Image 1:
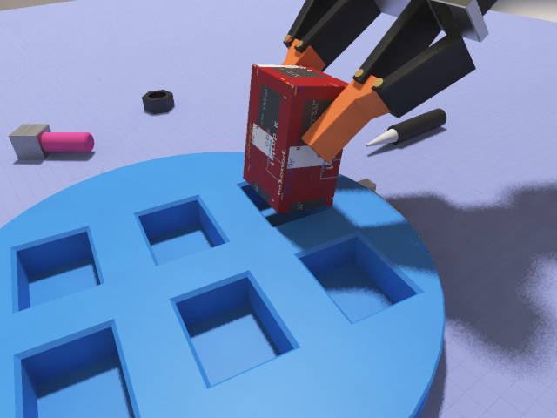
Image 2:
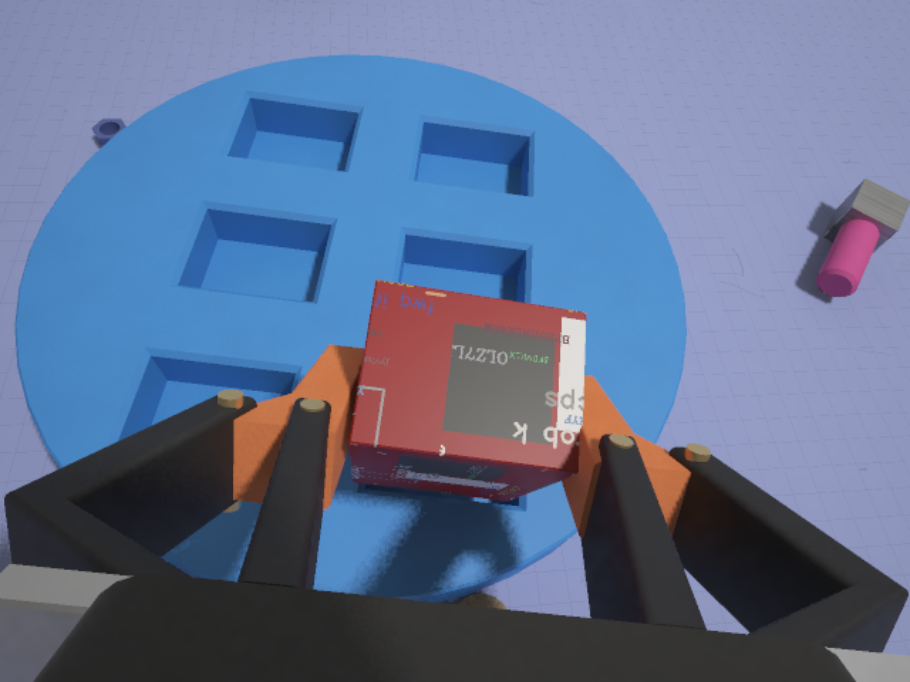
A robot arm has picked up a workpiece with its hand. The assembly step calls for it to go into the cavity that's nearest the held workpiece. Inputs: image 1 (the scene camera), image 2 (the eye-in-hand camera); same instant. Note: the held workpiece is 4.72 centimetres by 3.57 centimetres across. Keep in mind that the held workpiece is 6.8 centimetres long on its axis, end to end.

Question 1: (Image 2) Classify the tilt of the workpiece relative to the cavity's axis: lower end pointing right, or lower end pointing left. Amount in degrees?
Left, 5 degrees

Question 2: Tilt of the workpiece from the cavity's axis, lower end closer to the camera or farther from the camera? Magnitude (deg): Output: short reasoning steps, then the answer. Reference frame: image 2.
If it were straight, the workpiece would be seen about 22° from end-on
It's seen about 13° from end-on
Its back end leans 22 - 13 = 9° closer to the camera, so its lower end points farther from the camera
So: Farther, 9 degrees

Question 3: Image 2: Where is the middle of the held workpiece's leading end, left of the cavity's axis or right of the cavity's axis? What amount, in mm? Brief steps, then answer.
Lower end at (437, 434), cavity at (448, 440)
Gap along the axis ≈ 4.7 mm
Pushed straight in, it lands at (436, 439)
Its miss has a component of 11.3 px left
Scale that way ≈ 3.13 px/mm
Offset = 11.3 / 3.13 = 3.6 mm
So: Left, 3.6 mm
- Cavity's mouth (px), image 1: (282, 195)
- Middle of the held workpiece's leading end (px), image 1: (285, 191)
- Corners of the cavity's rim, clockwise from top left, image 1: (240, 184), (290, 170), (329, 206), (273, 224)
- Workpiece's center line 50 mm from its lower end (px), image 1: (296, 109)
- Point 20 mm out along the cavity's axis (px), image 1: (282, 166)
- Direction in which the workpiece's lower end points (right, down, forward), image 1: [-0.11, 0.87, 0.47]
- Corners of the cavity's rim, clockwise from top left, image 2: (381, 380), (523, 397), (520, 504), (364, 487)
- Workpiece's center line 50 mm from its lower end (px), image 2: (462, 394)
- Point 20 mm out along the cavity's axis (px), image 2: (454, 415)
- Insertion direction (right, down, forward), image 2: [-0.10, 0.50, 0.86]
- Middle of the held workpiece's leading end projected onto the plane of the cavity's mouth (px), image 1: (285, 198)
